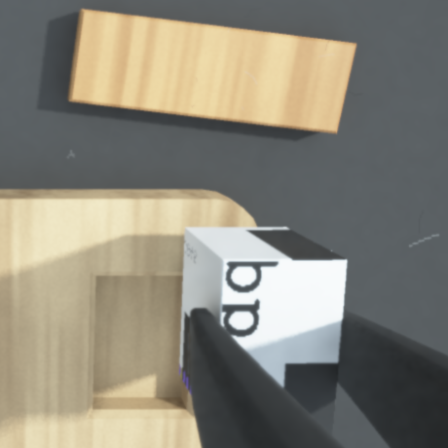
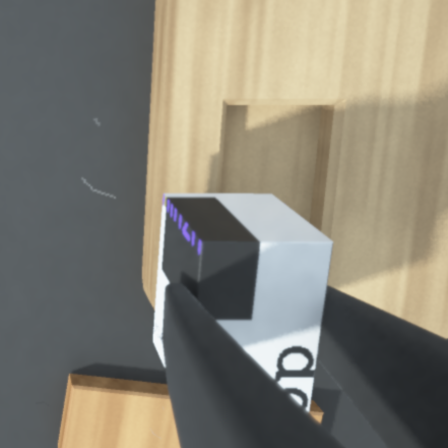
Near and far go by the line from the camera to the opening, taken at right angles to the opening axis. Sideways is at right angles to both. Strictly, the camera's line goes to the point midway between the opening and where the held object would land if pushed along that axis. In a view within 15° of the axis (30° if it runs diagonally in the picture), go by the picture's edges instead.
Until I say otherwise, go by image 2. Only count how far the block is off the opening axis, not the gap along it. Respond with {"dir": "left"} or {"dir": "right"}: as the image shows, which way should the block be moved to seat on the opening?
{"dir": "right"}

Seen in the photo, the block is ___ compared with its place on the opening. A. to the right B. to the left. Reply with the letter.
B

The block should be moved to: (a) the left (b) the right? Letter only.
b

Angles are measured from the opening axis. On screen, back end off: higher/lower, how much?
Lower, 3°

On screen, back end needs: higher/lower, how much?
Higher, 3°

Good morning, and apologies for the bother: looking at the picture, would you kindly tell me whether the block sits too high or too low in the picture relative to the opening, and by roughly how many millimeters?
Too low, by 15.6 mm

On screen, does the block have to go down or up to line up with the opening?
Up

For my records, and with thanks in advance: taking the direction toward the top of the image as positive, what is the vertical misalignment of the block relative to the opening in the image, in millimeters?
-15.6 mm
